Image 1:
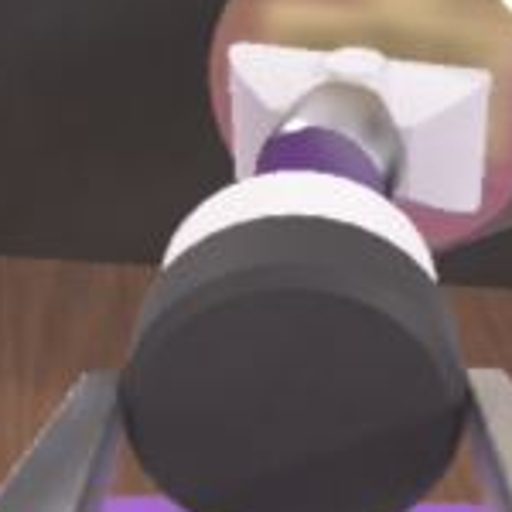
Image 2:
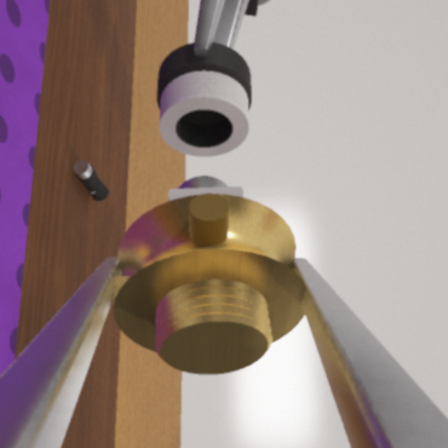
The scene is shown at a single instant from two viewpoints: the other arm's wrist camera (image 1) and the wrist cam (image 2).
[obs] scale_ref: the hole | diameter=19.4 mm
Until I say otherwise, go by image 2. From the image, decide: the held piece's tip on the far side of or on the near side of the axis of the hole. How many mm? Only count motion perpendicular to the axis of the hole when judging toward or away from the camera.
near side, 2.3 mm
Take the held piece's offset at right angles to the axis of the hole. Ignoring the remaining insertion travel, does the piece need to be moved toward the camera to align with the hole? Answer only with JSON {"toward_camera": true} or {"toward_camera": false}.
{"toward_camera": false}
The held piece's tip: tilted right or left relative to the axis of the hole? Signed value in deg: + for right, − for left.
-3
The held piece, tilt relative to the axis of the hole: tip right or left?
left
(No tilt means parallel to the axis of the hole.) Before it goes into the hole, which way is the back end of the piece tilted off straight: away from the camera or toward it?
The back end is tilted 16° toward the camera.
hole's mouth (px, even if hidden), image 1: (298, 298)
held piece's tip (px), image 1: (319, 188)
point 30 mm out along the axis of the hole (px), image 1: (302, 184)
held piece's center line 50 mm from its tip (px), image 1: (407, 42)
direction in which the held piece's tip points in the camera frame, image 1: [-0.29, 0.60, -0.74]
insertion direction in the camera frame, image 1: [-0.01, 0.58, -0.81]
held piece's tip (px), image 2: (203, 197)
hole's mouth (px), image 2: (204, 129)
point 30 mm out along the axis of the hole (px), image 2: (203, 202)
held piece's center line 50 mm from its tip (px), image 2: (212, 329)
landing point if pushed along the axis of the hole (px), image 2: (203, 125)
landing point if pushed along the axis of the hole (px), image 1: (318, 300)
